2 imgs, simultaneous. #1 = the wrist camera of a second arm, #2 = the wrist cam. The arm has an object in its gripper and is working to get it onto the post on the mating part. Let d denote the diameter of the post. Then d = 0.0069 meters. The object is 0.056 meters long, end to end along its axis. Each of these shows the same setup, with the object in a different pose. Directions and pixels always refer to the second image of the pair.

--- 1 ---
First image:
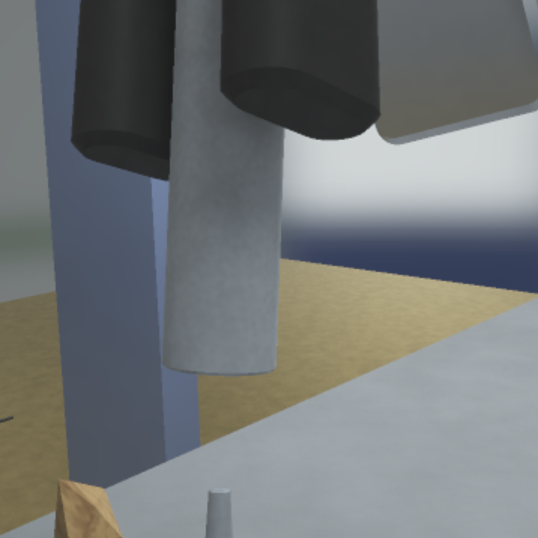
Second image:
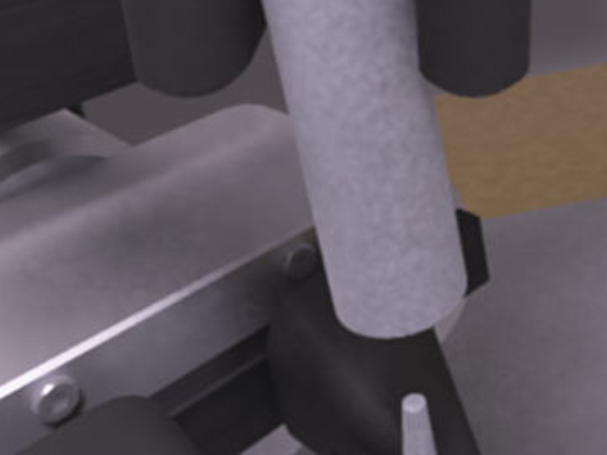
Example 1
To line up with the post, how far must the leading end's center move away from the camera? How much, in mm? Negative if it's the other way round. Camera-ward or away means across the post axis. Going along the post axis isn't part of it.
-0.1
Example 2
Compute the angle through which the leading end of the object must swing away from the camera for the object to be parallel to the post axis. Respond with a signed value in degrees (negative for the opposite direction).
+3
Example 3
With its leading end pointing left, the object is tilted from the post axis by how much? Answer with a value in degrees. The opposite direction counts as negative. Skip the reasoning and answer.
-5

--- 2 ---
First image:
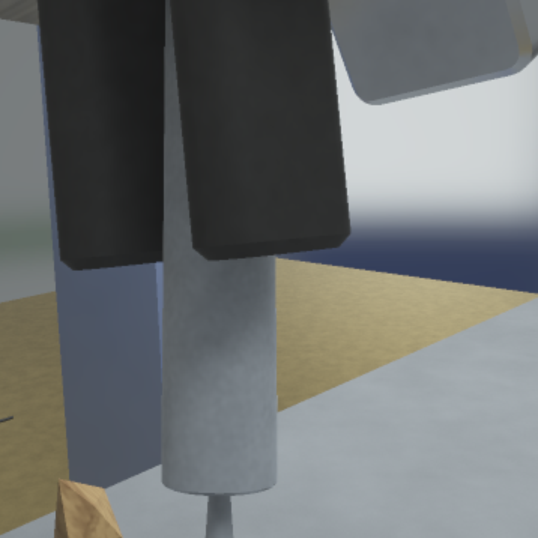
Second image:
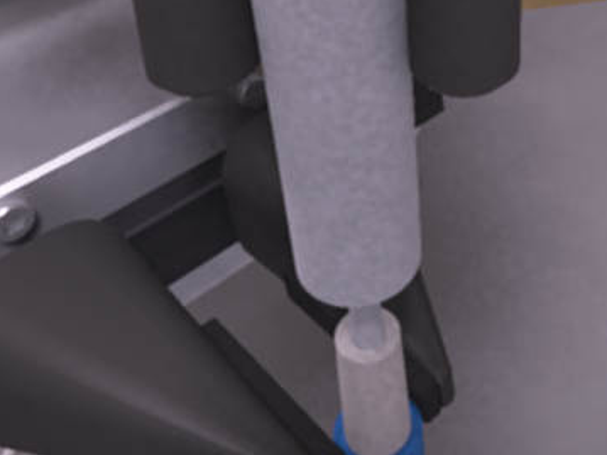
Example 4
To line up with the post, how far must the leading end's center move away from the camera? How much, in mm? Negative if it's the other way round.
0.0
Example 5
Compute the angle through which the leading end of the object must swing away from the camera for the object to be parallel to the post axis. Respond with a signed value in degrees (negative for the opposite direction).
0
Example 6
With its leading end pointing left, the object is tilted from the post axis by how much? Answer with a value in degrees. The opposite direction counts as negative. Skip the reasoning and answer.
0

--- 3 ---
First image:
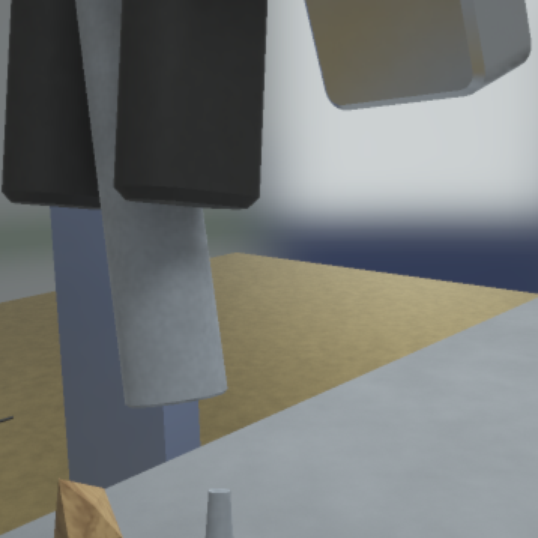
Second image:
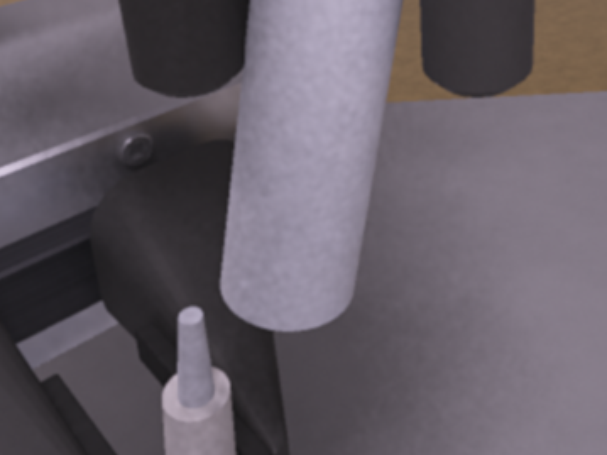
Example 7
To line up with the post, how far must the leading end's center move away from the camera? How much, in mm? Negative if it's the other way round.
+5.2
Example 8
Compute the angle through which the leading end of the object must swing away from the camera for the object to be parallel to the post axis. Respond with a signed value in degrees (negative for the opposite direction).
+4
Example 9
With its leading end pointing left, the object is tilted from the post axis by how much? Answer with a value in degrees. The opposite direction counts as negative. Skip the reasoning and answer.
+7

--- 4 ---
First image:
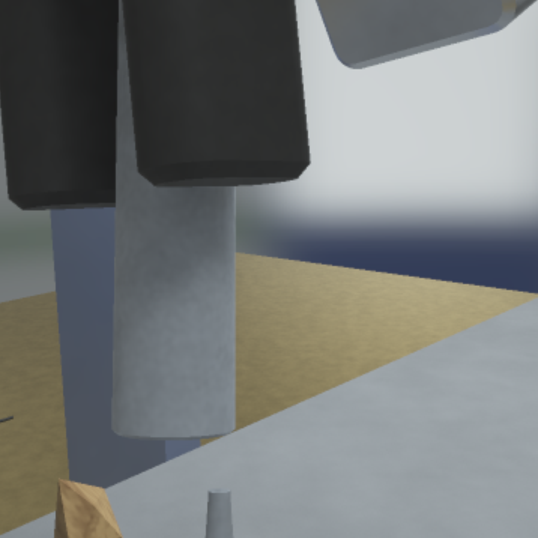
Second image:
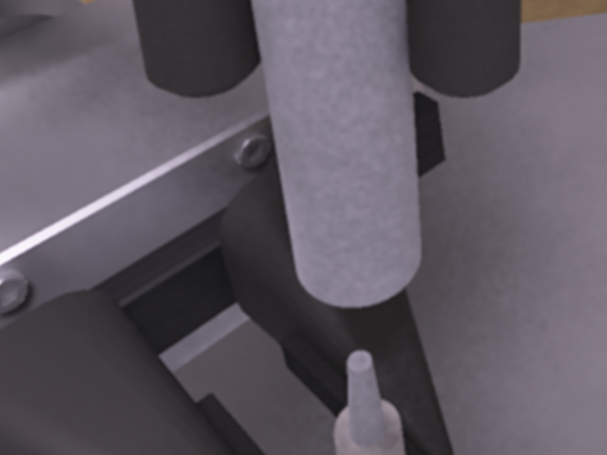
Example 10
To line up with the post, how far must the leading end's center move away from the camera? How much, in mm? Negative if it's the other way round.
-6.0
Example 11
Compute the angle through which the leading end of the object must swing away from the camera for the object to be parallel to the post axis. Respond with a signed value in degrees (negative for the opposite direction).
0
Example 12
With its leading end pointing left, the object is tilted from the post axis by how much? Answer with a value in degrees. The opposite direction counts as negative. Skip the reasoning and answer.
0

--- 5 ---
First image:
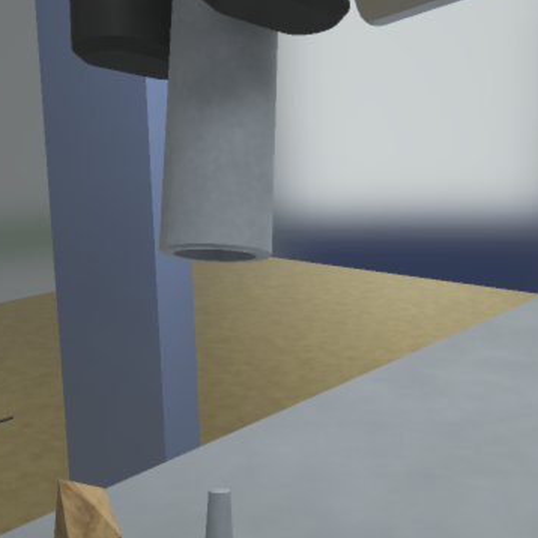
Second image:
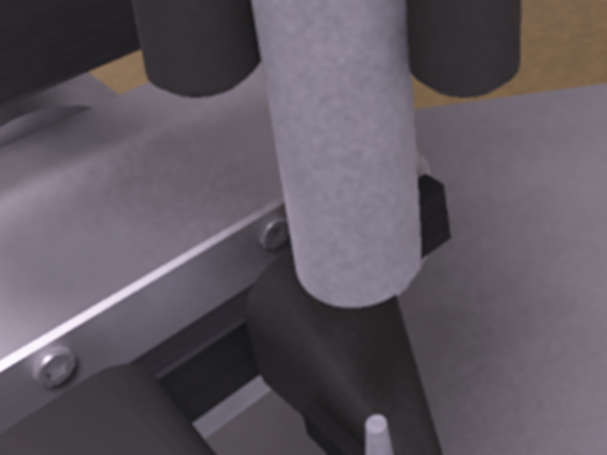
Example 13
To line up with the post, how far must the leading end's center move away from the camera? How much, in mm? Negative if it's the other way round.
-0.6
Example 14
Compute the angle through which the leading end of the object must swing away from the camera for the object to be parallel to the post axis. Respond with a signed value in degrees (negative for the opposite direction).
-4
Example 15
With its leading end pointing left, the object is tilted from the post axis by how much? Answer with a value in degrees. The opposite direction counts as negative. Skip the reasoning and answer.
0

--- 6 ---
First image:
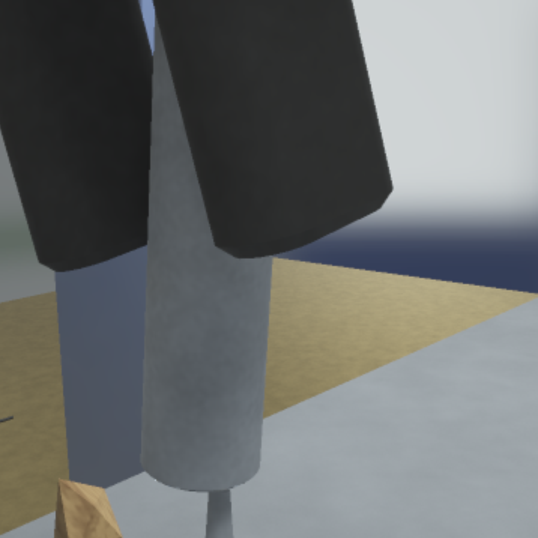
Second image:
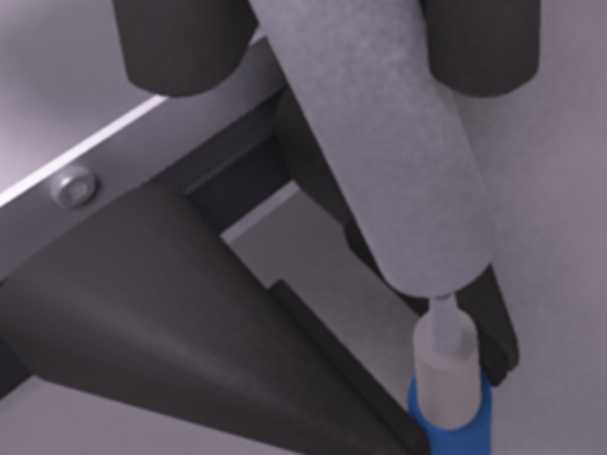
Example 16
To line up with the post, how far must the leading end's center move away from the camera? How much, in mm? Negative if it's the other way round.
-2.7
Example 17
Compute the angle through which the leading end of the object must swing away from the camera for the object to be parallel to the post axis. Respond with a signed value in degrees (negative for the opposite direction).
+11
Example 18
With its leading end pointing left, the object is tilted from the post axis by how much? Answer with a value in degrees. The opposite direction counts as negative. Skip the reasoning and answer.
-13
